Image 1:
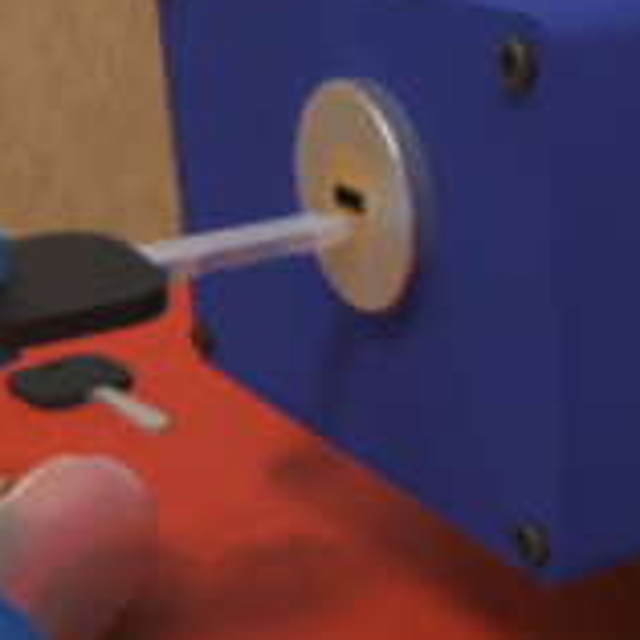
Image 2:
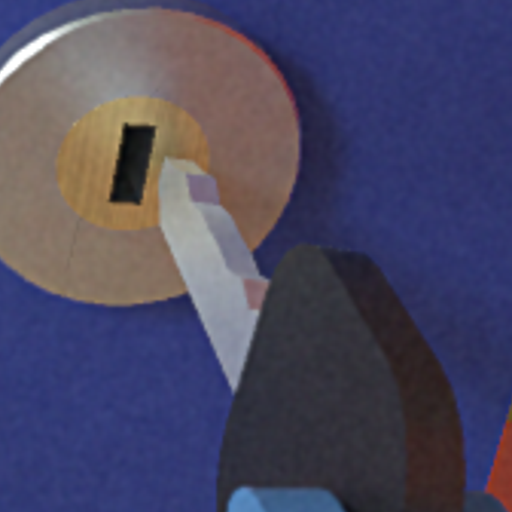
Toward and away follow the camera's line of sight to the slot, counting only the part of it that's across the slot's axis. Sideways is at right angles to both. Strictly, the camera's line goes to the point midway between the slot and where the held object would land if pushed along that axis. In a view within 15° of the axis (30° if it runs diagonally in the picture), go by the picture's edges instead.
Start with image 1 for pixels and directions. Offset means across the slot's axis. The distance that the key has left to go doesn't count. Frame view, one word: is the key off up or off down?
down
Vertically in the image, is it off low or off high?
Low
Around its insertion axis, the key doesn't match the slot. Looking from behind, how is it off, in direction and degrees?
Clockwise by 4°
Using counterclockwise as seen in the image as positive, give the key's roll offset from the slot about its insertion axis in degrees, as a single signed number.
-4
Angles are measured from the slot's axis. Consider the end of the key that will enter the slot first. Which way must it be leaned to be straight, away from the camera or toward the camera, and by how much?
Toward the camera, 2°
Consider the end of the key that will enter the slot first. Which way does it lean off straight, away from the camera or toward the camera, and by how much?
Away from the camera, 2°
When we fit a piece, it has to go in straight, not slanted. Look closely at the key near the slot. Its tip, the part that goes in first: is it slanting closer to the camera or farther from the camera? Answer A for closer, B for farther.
B
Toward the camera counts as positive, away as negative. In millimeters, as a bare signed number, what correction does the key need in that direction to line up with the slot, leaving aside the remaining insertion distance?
0.6
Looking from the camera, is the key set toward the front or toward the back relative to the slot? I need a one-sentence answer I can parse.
It is set toward the back.
